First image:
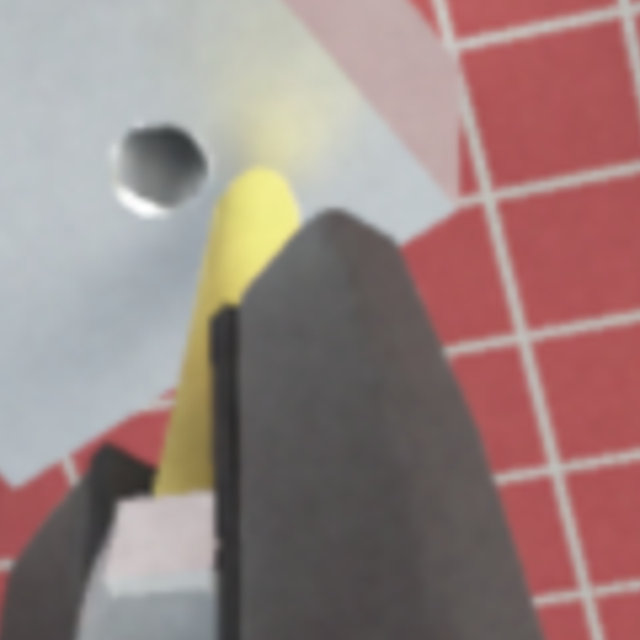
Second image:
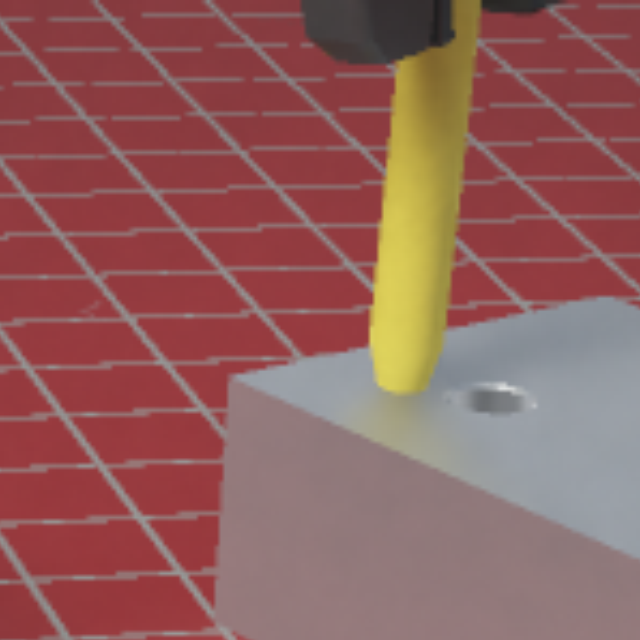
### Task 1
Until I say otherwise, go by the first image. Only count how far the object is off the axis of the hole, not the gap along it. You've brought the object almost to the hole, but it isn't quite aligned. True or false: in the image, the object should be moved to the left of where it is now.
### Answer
True
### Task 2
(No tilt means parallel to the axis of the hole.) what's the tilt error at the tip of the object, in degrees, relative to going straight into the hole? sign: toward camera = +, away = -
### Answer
-2°
